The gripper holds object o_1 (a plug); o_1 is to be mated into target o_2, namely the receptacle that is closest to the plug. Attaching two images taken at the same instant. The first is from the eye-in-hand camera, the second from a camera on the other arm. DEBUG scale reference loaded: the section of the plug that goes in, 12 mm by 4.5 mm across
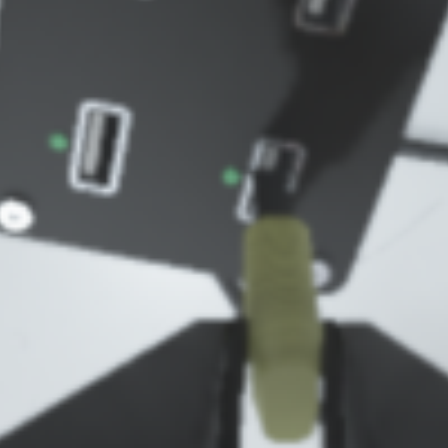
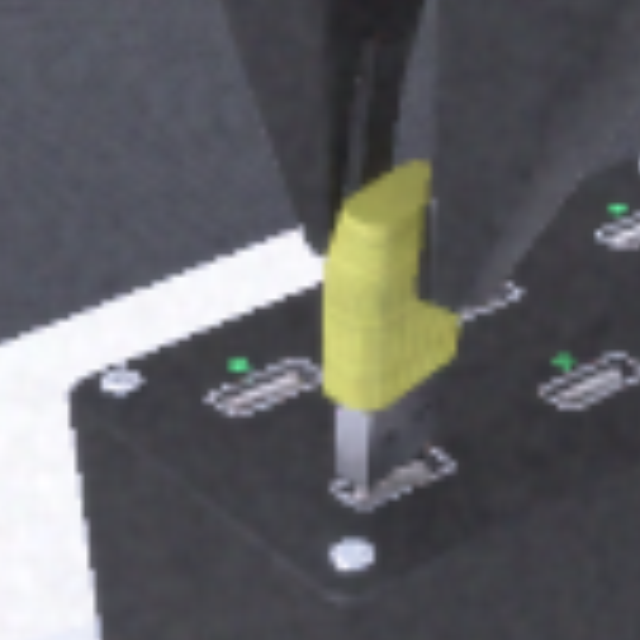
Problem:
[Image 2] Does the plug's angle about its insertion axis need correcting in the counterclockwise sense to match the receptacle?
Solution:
No.

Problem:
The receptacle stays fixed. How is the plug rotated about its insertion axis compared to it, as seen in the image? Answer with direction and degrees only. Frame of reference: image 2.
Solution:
counterclockwise 13 degrees

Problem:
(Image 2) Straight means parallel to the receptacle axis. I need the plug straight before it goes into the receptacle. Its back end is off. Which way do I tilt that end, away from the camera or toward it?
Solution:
Away from the camera.

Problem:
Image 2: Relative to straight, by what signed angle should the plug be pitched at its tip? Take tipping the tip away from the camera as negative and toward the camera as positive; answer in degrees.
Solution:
+5°

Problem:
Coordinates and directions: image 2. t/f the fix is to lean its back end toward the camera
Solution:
false

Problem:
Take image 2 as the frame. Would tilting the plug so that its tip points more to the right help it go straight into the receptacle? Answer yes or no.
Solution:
yes
